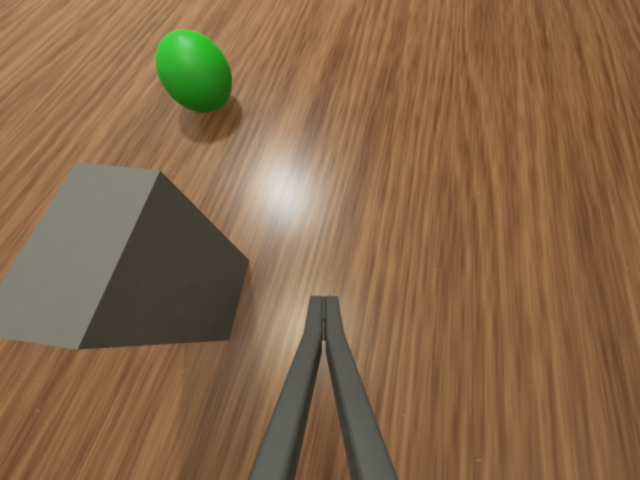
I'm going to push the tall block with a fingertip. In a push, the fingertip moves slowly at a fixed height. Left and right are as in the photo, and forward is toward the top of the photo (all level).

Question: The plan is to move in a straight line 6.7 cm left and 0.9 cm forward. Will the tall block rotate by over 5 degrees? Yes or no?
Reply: No
